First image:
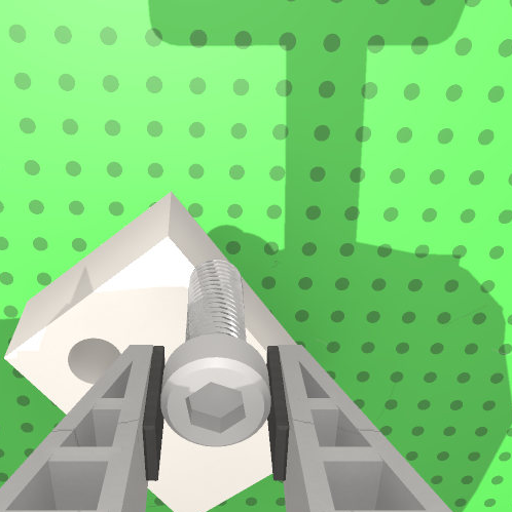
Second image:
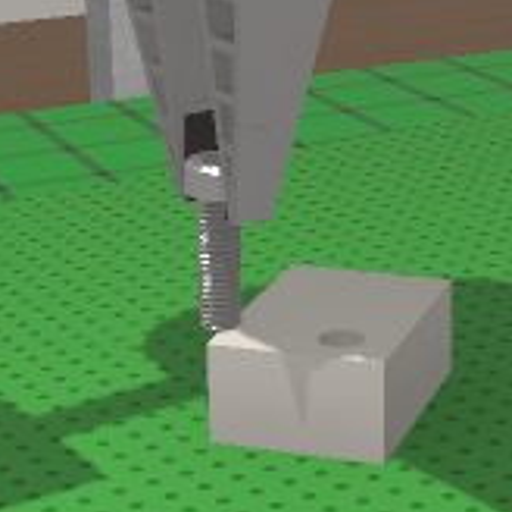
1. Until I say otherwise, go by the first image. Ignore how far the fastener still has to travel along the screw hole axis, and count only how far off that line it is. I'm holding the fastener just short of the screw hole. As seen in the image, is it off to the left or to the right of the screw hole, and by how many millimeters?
To the right, 26 mm

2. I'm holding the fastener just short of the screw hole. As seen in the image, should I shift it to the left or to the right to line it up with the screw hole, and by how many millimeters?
To the left, 26 mm

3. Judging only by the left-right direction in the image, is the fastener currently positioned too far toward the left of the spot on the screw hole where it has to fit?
No

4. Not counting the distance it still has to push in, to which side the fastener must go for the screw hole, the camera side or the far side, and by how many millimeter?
To the far side, 24 mm.

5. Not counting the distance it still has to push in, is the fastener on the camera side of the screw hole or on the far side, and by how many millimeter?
On the camera side, 24 mm.
